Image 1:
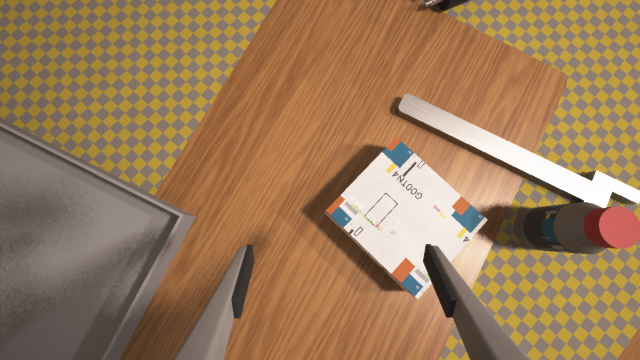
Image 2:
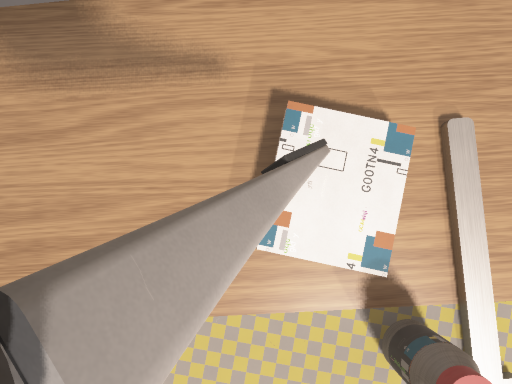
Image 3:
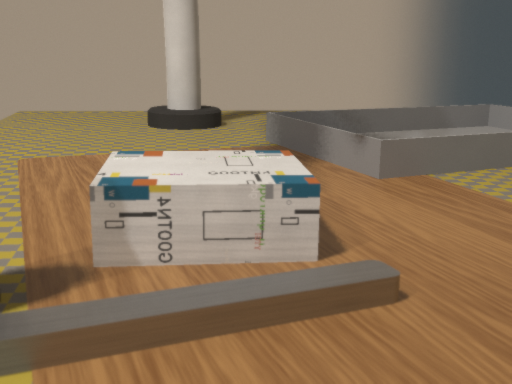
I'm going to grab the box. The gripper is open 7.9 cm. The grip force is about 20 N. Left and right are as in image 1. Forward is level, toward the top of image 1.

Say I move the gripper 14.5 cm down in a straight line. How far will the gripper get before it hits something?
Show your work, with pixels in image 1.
Path of the gripper's tip: [338, 252] to [328, 243]
Height above the table: 15.8 cm to 1.3 cm
After 11.9 cm, a finger hits the box at [379, 248].
Answer: About 11.9 cm
